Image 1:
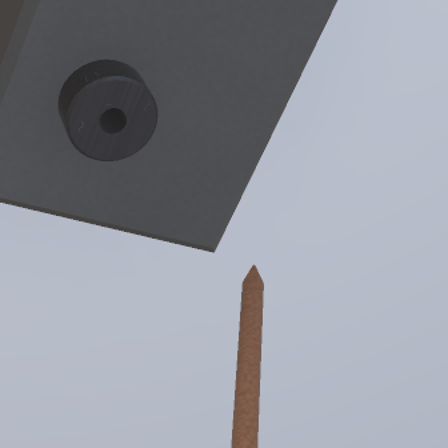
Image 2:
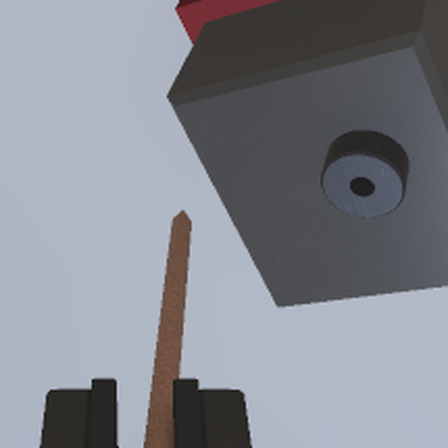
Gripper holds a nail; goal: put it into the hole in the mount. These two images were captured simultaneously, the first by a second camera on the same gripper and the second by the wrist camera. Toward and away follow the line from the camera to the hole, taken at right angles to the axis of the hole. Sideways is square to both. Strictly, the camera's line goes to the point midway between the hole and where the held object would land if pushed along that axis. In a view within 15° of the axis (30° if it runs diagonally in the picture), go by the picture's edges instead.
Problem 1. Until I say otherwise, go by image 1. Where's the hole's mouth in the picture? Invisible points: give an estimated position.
(113, 120)

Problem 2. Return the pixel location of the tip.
(254, 266)

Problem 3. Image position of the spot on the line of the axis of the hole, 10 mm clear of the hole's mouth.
(131, 156)

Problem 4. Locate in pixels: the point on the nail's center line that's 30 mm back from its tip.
(245, 424)

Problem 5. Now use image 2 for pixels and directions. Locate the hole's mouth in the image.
(362, 186)

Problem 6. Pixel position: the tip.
(183, 211)

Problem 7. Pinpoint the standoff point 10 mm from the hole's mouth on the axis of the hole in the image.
(352, 231)

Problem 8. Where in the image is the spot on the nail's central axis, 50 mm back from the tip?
(160, 426)

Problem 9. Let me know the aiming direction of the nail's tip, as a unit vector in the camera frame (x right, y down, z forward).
[0.11, -0.29, 0.95]

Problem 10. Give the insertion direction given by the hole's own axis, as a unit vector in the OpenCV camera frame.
[0.33, -0.53, 0.78]

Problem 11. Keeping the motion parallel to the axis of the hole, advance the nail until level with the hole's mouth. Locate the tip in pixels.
(204, 162)

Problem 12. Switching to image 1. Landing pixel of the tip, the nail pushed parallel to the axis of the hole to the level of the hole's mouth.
(226, 220)

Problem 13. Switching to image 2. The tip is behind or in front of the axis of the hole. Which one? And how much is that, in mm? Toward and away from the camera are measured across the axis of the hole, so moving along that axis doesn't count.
Behind, 5 mm

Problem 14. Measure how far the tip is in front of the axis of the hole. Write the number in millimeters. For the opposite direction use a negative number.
-5

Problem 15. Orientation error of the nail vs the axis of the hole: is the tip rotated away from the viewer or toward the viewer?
Away

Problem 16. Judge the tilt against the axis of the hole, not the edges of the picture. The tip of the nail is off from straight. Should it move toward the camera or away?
toward

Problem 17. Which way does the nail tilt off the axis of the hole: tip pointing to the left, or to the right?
Left

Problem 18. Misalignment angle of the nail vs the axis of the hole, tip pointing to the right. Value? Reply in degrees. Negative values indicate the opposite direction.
-9
